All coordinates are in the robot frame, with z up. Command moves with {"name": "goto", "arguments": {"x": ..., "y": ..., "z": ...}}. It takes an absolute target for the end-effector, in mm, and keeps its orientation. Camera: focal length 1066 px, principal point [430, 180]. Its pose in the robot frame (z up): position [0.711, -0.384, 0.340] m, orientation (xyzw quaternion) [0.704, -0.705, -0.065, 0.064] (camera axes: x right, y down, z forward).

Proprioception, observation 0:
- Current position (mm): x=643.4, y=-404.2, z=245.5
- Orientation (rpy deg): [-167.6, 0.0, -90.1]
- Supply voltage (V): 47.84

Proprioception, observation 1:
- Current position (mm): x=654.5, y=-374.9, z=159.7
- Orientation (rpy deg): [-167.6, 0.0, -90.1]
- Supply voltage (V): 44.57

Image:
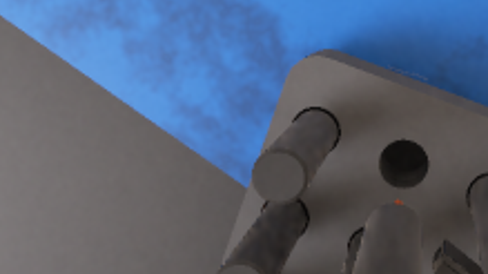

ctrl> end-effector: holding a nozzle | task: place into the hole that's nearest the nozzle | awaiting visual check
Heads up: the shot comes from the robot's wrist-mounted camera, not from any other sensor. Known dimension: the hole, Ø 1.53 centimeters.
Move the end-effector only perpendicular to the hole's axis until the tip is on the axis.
{"name": "goto", "arguments": {"x": 656.2, "y": -375.0, "z": 159.7}}
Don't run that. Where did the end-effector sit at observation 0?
x=643.4, y=-404.2, z=245.5
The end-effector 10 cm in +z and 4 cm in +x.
{"name": "goto", "arguments": {"x": 694.5, "y": -374.9, "z": 259.7}}
